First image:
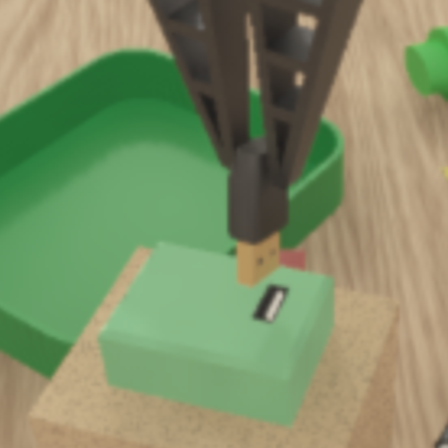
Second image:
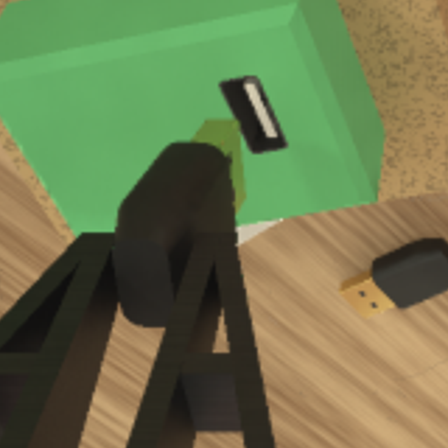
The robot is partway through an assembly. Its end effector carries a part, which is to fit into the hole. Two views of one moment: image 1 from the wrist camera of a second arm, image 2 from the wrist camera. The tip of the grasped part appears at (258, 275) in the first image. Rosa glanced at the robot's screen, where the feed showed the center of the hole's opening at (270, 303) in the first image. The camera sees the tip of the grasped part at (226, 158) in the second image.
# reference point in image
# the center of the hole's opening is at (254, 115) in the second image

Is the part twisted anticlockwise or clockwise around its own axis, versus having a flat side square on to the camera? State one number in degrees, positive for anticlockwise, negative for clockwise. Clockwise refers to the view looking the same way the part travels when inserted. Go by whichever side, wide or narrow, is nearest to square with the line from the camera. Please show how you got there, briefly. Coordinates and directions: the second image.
Across its leading end, its midline runs from (210, 158) to (243, 159)
Square to the camera, that would run from (212, 149) to (241, 167)
So it's rolled about 34° anticlockwise
Answer: 34

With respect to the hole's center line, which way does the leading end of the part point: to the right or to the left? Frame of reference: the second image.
right

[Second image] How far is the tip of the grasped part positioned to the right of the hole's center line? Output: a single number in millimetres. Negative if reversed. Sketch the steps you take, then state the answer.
Leading end at (226, 158), hole at (254, 115)
Gap along the axis ≈ 8.6 mm
Pushed straight in, it lands at (237, 120)
Its miss has a component of 15.2 px to the left
Scale that way ≈ 7.23 px/mm
Offset = 15.2 / 7.23 = 2.1 mm
Answer: -2.1

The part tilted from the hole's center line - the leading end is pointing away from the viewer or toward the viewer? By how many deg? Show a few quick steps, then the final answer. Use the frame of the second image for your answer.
If it were straight, the part would be seen about 41° from end-on
It's seen about 30° from end-on
Its back end leans 41 - 30 = 11° toward the viewer, so its leading end points away from the viewer
Answer: 11 deg away

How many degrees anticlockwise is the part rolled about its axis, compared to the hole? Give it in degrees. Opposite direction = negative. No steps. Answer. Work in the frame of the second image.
-13

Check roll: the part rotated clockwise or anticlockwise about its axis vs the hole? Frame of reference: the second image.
clockwise

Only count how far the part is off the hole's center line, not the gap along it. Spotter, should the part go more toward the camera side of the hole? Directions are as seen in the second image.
Yes
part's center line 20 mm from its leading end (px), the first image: (259, 198)
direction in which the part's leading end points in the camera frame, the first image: [-0.08, 0.85, 0.51]
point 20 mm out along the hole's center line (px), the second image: (230, 209)
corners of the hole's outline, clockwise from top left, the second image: (219, 83), (255, 76), (287, 146), (252, 153)
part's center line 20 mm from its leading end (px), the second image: (180, 228)
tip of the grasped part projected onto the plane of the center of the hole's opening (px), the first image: (260, 301)
